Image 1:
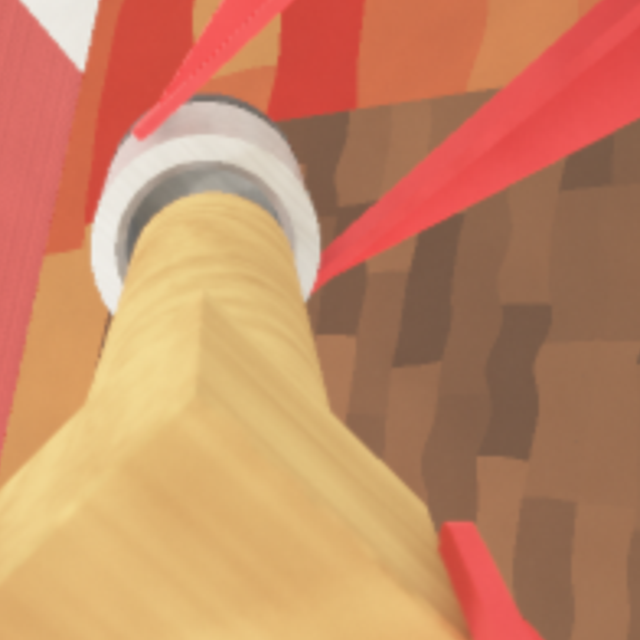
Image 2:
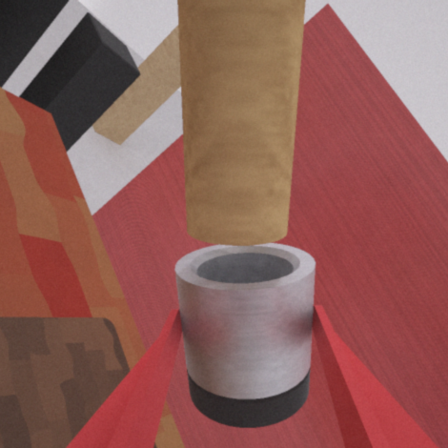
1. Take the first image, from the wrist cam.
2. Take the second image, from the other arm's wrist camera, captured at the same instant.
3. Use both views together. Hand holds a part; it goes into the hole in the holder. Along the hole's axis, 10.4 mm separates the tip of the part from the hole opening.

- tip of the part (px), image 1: [212, 276]
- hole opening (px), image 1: [205, 252]
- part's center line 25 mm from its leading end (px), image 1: [211, 311]
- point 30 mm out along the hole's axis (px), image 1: [206, 302]
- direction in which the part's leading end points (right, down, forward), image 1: [0.04, -0.39, 0.92]
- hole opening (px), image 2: [244, 261]
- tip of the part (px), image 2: [237, 229]
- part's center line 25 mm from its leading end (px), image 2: [238, 141]
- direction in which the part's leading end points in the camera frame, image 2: [-0.02, 0.91, 0.42]
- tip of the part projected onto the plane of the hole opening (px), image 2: [238, 262]
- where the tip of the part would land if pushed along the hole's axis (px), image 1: [212, 260]
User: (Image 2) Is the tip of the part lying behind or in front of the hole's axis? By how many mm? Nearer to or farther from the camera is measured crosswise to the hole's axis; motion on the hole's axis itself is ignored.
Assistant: 0 mm
